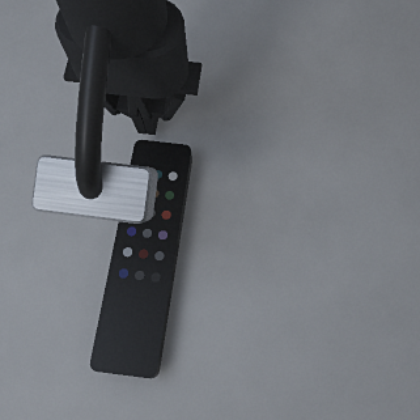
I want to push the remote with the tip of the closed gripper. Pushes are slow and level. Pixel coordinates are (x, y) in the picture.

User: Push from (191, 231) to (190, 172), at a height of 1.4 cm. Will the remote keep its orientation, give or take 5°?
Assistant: Yes
